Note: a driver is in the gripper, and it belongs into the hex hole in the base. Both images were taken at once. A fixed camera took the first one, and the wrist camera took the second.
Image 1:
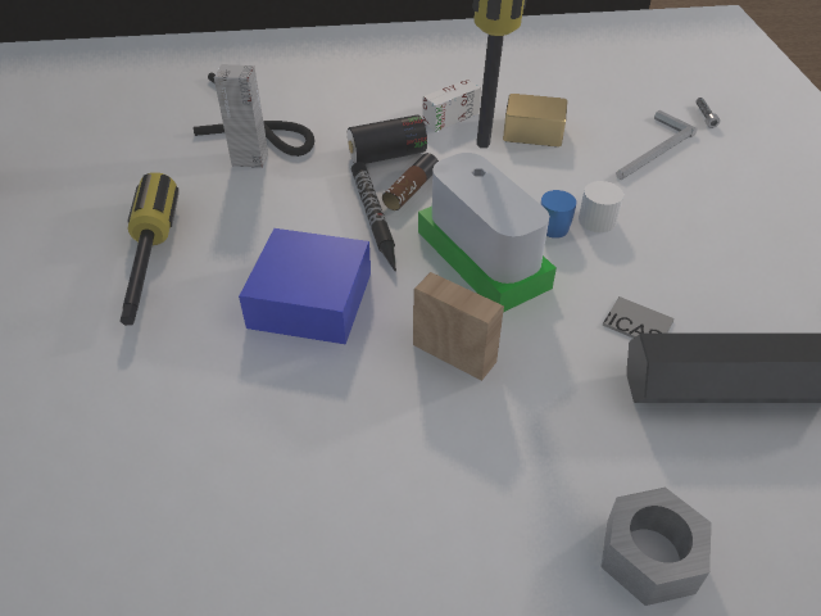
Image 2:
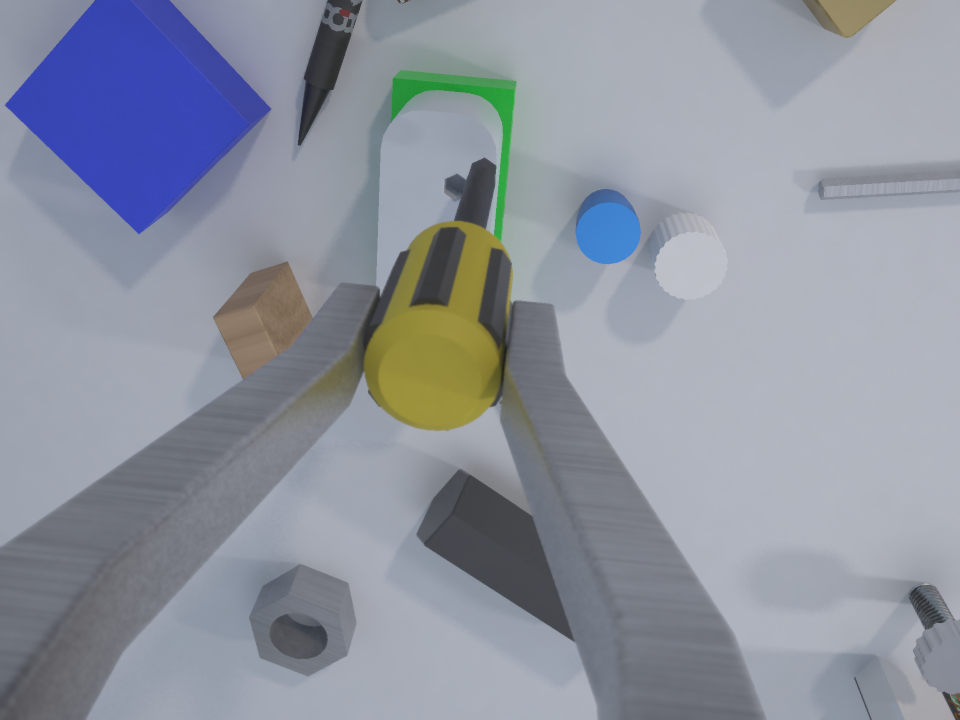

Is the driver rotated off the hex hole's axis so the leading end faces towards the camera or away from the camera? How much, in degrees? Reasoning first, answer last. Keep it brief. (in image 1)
If it were straight, the driver would be seen about 56° from end-on
It's seen about 54° from end-on
Its tail end leans 56 - 54 = 2° towards the camera, so its leading end points away from the camera
Answer: Away, 2°
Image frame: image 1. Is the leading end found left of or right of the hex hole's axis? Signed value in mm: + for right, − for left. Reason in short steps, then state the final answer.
Leading end at (483, 145), hex hole at (478, 172)
Gap along the axis ≈ 10.4 mm
Pushed straight in, it lands at (481, 160)
Its miss has a component of 2.1 px right
Scale that way ≈ 1.75 px/mm
Offset = 2.1 / 1.75 = 1.2 mm
Answer: 1.2
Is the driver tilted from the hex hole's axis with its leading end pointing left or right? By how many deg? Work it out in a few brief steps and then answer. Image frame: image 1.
Leading end at (483, 145)
50 mm back along its center line: (492, 65)
If it were straight, that would be at (489, 63)
The difference has a component of 2.6 px right
At about 1.93 px/mm, that's 2.6 / 1.93 = 1.3 mm
Its tail end leans asin(1.3 / 50) = 1° that way, so its leading end points left
Answer: Left, 1°
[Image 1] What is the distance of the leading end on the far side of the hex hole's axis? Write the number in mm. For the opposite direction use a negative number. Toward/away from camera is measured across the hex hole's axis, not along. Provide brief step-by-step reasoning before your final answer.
Image 1: leading end at (483, 145), hex hole at (478, 172)
Image 2: leading end at (483, 170), hex hole at (455, 187)
Let g be the gap along the axis, d the offset away from image 1's camera, and s the offset to the right in image 1
s ≈ 1.2 mm
In image 1 it looks 15.3 mm out along the axis: 0.81 g + 0.58 d = 15.3
In image 2 it looks -7.1 mm out along the axis: 0.28 g - 0.89 d + 0.37 s = -7.1
Solving: g = 10.5 mm, d = 11.8 mm
Answer: 11.8
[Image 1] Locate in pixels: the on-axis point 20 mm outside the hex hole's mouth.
(481, 142)
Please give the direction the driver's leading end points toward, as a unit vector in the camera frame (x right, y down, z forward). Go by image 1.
[-0.02, 0.67, 0.74]
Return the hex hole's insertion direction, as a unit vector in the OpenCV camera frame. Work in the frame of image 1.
[0.00, 0.70, 0.71]
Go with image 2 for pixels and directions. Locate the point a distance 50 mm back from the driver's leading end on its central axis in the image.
(467, 233)
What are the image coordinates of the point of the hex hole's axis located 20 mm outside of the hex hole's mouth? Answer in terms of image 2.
(448, 206)
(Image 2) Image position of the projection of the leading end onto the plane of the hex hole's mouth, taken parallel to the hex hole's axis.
(486, 161)
